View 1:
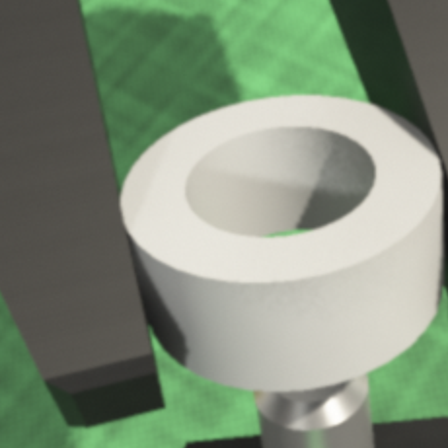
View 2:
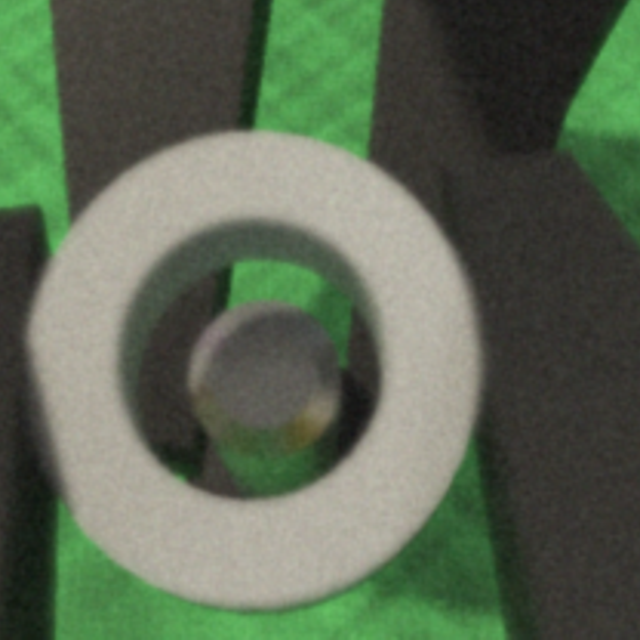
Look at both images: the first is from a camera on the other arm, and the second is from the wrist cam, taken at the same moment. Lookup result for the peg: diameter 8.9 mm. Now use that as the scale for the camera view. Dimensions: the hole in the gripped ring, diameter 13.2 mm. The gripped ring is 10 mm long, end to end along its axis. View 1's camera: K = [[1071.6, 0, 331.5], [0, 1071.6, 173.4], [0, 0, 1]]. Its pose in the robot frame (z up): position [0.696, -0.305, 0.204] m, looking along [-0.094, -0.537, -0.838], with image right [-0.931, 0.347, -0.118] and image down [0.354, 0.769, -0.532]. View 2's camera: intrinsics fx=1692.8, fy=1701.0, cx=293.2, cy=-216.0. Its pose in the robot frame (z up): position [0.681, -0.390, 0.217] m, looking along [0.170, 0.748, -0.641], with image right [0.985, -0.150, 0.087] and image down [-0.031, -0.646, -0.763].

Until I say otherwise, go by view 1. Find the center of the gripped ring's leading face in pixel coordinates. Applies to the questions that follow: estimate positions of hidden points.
(294, 284)
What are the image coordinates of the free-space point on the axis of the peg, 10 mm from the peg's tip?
(296, 271)
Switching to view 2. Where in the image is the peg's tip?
(264, 373)
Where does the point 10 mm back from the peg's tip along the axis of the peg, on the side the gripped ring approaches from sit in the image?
(256, 341)
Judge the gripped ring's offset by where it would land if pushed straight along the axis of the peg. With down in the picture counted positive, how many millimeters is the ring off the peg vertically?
1.8 mm
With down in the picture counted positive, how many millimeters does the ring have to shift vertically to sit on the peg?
-1.8 mm
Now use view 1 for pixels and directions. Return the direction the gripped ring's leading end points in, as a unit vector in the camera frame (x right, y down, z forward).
[0.08, 0.82, 0.57]
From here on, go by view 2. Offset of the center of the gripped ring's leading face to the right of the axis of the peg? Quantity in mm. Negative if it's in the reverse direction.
0.1
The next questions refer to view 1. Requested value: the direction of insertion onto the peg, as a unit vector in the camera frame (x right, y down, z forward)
[0.08, 0.82, 0.57]
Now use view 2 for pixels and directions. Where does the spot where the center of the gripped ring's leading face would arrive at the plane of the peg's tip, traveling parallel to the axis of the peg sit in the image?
(266, 406)
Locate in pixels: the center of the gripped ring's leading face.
(260, 385)
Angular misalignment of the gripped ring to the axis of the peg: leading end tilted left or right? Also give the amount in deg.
0°
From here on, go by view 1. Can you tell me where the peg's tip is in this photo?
(309, 372)
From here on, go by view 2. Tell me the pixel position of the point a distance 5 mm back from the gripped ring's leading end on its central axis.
(256, 370)
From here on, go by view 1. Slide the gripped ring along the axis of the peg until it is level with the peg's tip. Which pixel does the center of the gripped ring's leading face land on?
(304, 356)
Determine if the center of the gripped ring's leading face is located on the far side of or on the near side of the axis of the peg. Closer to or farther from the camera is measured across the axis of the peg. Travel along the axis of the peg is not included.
far side
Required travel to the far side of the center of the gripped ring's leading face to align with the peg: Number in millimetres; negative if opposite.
-1.8
